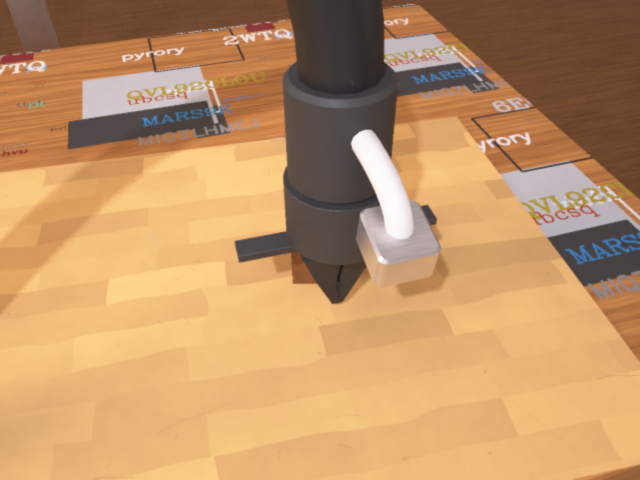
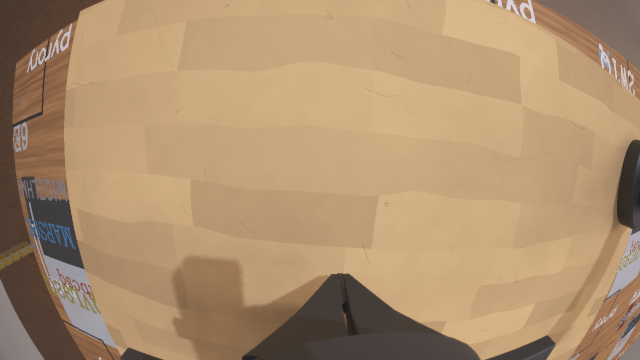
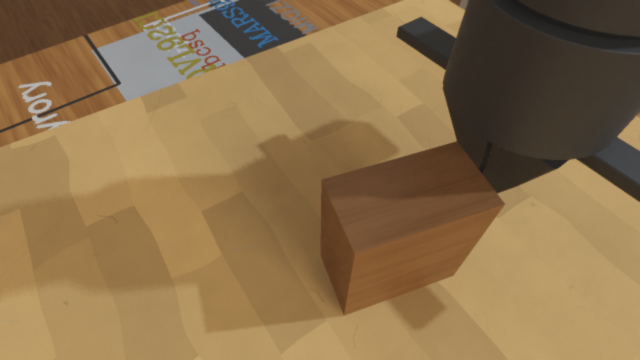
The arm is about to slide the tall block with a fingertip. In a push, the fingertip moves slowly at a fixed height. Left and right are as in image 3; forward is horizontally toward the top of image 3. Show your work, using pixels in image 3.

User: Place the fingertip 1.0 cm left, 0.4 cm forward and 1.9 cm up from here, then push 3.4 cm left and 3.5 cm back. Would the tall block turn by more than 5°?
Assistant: Center of mass: (396, 234)
Path: (461, 167) to (403, 228)
The line of the push goes through the center of mass.
That leaves almost no lever to turn it.
Answer: No
